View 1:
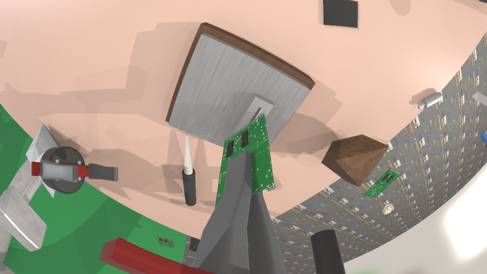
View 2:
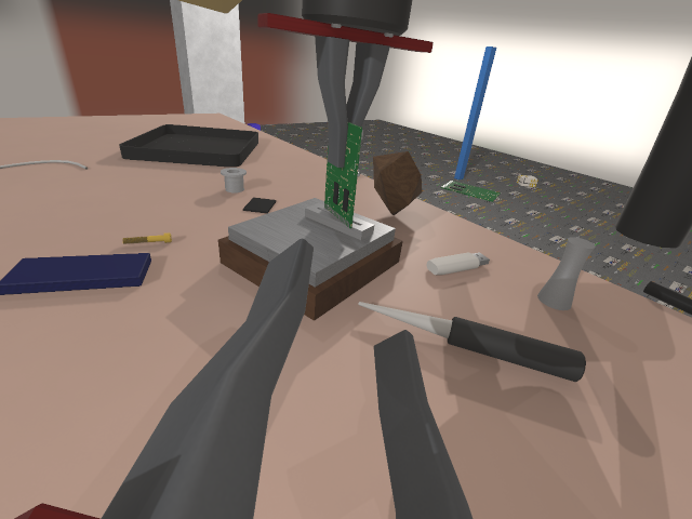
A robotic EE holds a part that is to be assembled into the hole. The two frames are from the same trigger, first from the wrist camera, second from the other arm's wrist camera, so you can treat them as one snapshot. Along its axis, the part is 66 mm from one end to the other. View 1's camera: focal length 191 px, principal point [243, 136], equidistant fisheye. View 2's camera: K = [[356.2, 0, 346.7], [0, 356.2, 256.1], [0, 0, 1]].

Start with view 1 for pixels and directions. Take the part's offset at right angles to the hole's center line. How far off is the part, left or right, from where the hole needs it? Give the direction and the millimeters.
3.0 mm left
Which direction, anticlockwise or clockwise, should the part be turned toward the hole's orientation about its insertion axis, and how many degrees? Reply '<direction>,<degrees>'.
anticlockwise,22
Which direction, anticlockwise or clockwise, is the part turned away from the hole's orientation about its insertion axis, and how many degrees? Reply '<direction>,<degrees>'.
clockwise,22
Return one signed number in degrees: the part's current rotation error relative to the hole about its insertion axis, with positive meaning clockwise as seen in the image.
22
